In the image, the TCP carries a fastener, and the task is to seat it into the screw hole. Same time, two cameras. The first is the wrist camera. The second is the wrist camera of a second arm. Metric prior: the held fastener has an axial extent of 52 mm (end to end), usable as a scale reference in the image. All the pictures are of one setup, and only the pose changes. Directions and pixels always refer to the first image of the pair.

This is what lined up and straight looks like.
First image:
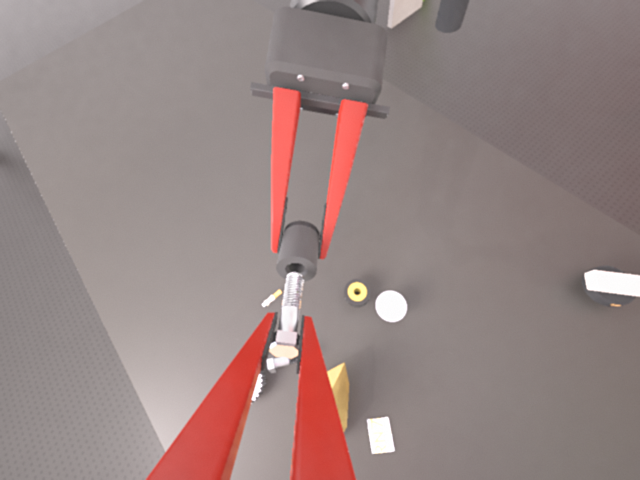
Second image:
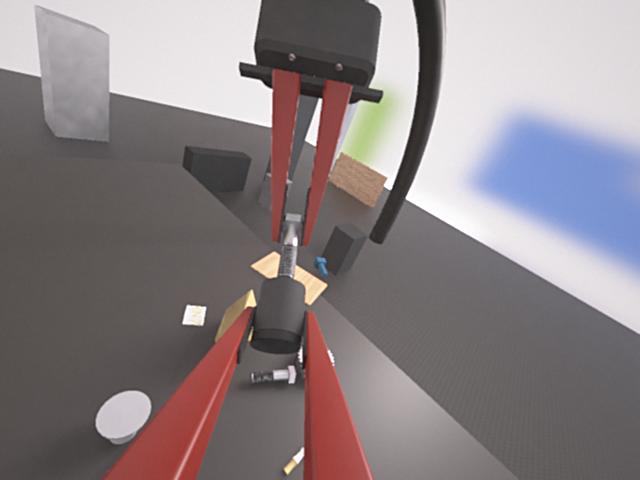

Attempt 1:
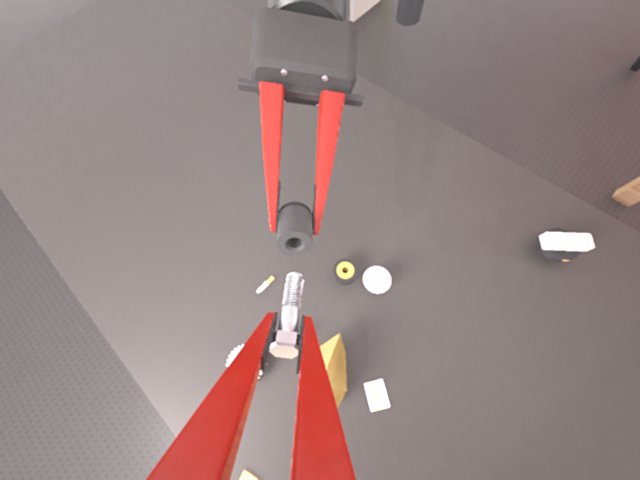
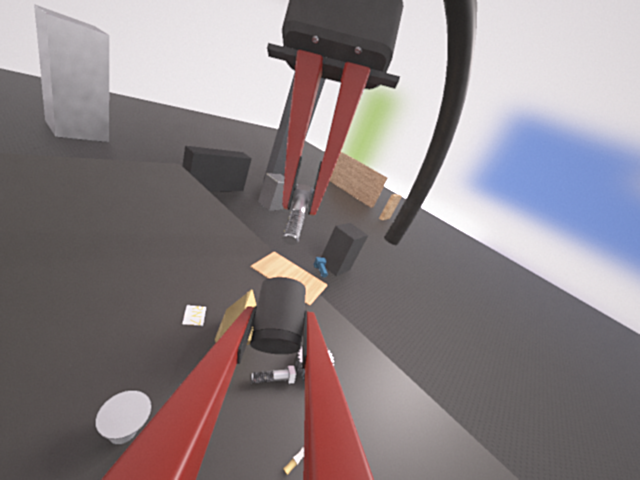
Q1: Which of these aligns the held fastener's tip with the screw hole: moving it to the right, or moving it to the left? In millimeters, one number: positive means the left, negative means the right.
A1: 0.6
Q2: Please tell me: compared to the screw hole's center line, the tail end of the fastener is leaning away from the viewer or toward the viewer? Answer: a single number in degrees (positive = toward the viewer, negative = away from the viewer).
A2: 0
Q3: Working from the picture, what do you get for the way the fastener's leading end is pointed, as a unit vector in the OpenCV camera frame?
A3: [0.05, -0.71, 0.70]
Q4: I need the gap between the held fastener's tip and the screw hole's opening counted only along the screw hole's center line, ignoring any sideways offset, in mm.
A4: 35.9

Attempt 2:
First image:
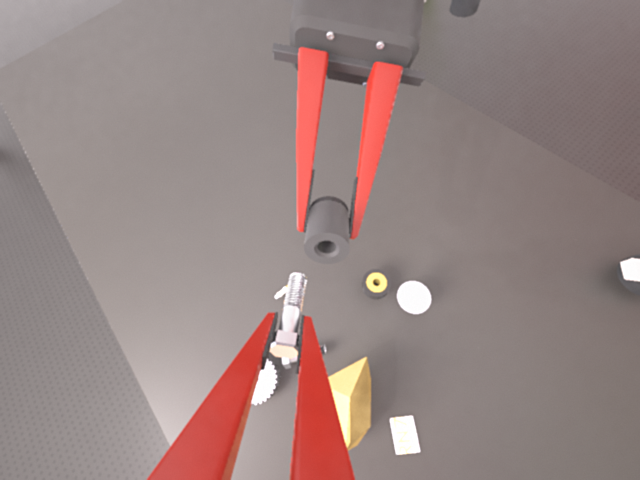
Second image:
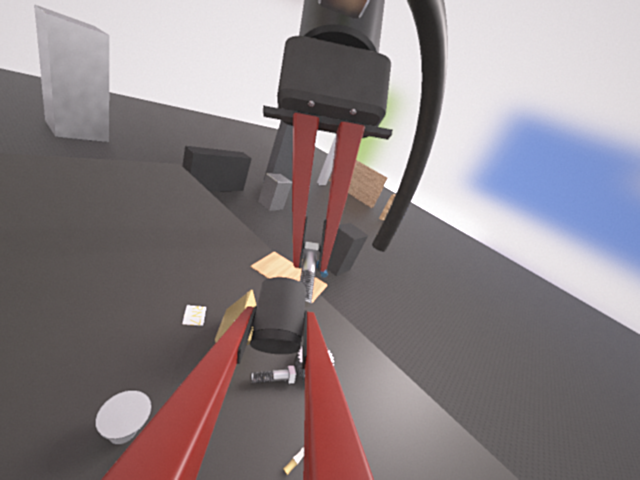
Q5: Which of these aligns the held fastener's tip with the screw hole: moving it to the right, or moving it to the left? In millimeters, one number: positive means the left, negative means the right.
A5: -16.9
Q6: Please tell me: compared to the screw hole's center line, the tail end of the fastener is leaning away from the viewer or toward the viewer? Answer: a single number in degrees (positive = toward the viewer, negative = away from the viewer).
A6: 0
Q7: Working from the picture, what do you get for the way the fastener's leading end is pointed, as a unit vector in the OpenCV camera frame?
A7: [0.10, -0.71, 0.70]
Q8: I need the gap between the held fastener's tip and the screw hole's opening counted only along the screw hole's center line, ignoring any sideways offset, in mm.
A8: 3.8

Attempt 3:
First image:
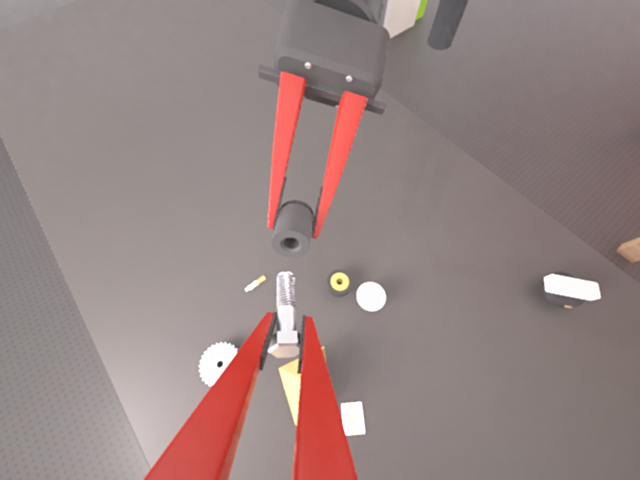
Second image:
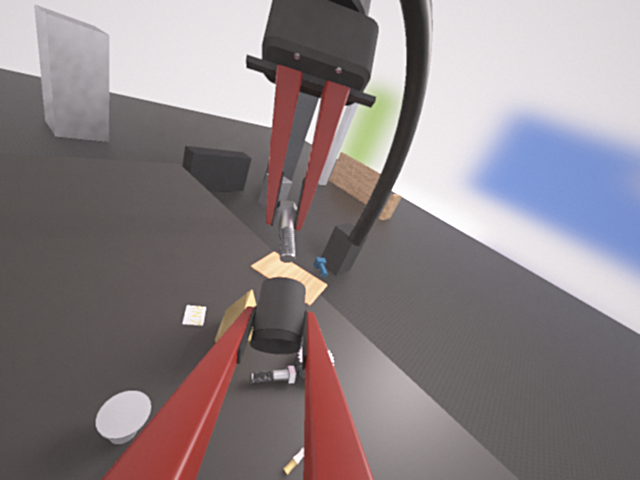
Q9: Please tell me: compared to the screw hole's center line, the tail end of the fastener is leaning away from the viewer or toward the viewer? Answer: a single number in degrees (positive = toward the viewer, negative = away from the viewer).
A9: -1
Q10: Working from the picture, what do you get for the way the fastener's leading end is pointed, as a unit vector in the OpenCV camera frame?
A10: [-0.09, -0.73, 0.68]
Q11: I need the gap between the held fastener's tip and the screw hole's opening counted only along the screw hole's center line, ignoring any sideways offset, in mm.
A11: 26.0

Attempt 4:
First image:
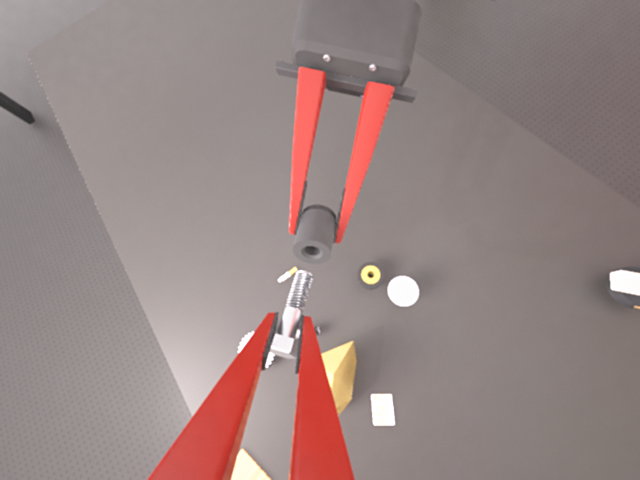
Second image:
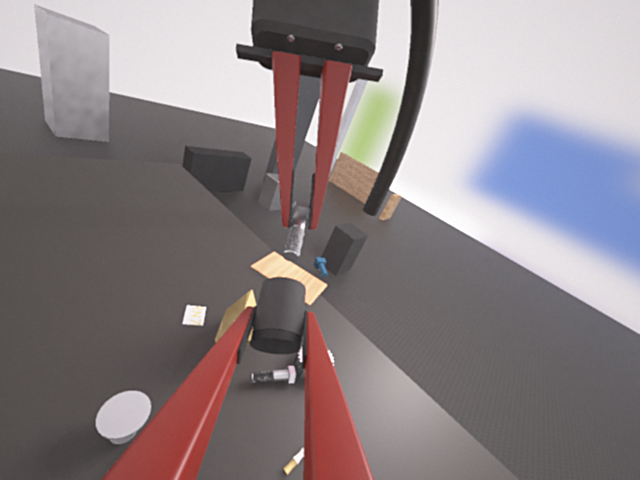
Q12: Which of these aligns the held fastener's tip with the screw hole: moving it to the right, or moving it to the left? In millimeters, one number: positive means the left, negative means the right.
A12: -1.7
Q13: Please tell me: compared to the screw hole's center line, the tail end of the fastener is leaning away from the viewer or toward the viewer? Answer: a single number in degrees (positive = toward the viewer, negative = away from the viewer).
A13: -6
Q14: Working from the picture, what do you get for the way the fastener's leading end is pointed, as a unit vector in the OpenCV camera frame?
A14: [0.24, -0.80, 0.55]
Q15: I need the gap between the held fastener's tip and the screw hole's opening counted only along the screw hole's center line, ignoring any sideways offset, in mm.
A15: 22.2

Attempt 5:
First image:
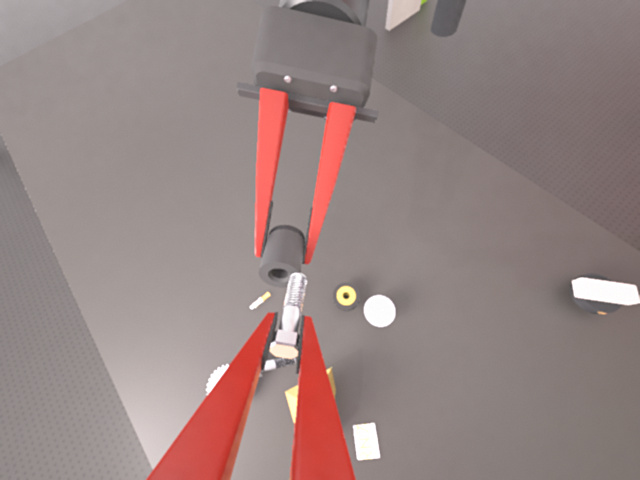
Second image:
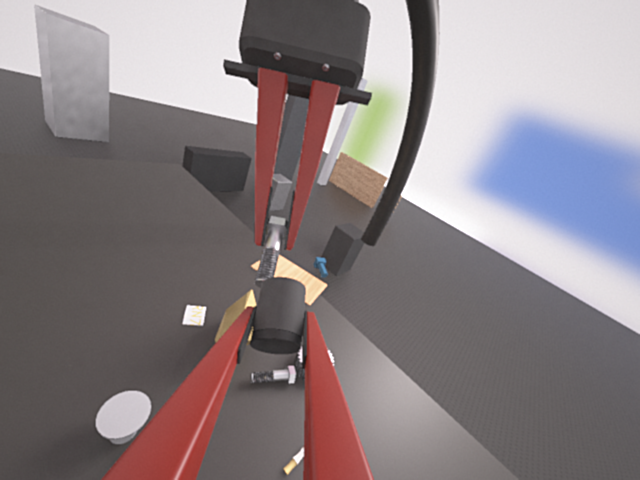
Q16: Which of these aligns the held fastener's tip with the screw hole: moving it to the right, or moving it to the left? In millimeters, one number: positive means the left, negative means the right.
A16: 13.4
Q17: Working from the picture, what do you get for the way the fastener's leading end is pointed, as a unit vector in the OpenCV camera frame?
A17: [0.10, -0.70, 0.71]
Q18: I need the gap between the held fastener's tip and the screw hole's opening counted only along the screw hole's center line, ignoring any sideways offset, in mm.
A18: 0.4
